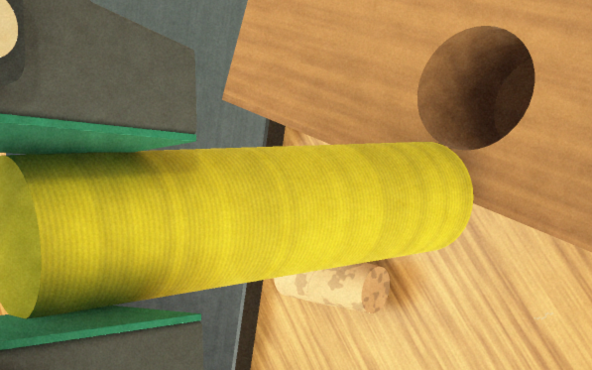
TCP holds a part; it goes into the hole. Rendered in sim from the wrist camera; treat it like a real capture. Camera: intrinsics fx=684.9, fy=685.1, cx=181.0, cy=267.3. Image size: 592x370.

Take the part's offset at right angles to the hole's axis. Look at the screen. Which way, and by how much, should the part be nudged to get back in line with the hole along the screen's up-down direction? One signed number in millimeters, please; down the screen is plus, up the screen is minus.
-15.1 mm

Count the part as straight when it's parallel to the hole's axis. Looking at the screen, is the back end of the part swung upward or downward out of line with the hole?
downward

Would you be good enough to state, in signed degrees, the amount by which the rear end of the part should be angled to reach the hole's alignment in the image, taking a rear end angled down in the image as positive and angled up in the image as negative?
-5°

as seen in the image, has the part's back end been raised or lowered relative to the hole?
it's been lowered.

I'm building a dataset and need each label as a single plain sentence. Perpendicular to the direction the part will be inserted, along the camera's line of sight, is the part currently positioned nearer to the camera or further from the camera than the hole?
It is positioned further from the camera.

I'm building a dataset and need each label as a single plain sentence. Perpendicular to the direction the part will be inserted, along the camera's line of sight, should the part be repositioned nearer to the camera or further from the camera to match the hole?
It should be repositioned nearer to the camera.

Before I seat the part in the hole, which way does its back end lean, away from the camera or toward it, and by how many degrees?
Away from the camera, by 6 degrees.
